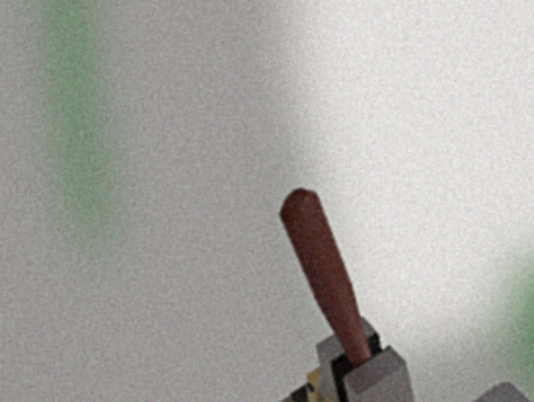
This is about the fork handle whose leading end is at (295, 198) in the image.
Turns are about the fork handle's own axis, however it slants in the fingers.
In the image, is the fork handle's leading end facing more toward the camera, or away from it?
Toward
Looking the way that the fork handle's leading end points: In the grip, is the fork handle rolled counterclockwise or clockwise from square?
Clockwise
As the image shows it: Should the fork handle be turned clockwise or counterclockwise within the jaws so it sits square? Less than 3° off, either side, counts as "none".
Clockwise
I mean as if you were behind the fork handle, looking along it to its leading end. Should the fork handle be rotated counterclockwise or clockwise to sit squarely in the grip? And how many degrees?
17.0° counterclockwise
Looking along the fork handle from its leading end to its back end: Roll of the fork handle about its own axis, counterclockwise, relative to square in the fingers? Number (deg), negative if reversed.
17.0
